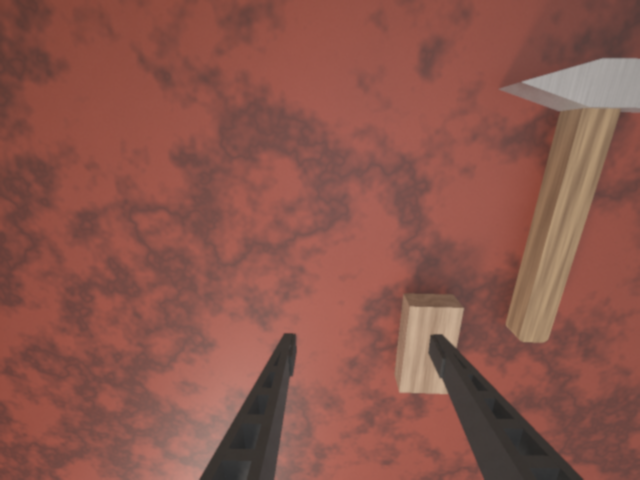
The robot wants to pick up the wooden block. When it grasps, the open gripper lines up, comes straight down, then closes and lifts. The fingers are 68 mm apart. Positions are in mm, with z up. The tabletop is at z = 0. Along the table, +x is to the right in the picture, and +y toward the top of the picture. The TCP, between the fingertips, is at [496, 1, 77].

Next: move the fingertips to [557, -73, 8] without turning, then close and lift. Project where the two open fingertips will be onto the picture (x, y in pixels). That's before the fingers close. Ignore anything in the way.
[382, 366] and [467, 367]

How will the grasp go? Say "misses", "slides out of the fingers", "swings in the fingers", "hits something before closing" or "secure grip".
secure grip
